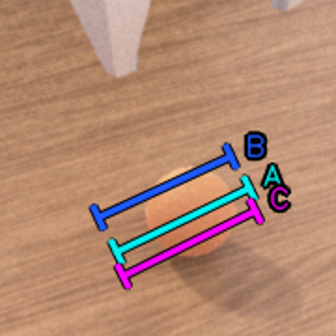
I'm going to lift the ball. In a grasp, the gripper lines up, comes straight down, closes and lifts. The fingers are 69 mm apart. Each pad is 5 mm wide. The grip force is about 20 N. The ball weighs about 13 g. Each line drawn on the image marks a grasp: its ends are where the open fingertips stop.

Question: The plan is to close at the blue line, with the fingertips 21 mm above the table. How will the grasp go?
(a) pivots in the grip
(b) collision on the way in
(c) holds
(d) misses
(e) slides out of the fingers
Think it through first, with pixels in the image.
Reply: Open fingertips: (98, 217) and (230, 156)
Way in: clear.
The fingers overlap it by 8 mm from their tips.
They meet a corner or a slope.
That's too steep for friction to hold.
Answer: e
